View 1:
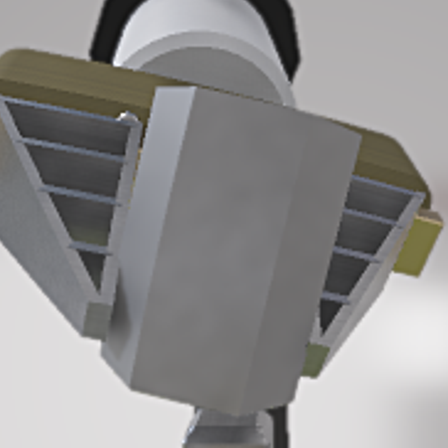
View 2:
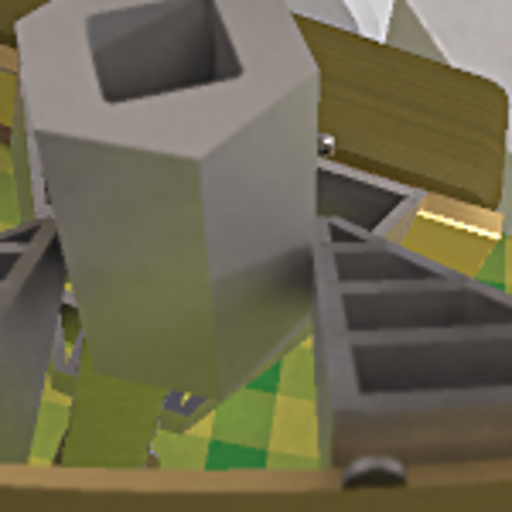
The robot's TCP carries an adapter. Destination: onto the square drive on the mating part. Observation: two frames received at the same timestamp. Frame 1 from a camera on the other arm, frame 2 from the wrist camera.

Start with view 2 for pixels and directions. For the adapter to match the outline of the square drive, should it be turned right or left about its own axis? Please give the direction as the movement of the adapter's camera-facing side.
left
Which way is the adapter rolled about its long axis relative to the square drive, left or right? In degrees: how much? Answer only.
right, 30 degrees
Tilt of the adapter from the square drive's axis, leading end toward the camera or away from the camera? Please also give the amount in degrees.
0 degrees
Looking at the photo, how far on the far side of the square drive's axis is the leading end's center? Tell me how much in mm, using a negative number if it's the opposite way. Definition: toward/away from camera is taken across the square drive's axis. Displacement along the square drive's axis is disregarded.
-2.7
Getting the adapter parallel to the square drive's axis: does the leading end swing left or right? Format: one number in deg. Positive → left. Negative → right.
14
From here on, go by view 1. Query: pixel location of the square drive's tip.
(228, 416)
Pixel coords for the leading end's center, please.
(195, 380)
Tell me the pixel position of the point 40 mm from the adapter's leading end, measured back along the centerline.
(257, 115)
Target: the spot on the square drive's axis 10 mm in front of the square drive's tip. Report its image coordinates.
(226, 350)
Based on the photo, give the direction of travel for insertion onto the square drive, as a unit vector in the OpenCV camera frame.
[0.00, 0.97, 0.24]
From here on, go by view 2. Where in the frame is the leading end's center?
(189, 299)
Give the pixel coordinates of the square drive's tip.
(149, 291)
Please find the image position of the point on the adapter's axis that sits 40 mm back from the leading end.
(161, 51)
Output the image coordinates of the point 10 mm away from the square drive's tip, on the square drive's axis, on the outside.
(161, 247)
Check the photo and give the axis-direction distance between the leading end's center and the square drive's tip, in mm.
4.9 mm
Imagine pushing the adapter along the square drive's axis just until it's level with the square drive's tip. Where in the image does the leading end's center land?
(182, 319)
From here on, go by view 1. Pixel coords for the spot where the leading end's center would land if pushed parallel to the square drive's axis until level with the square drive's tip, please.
(196, 411)
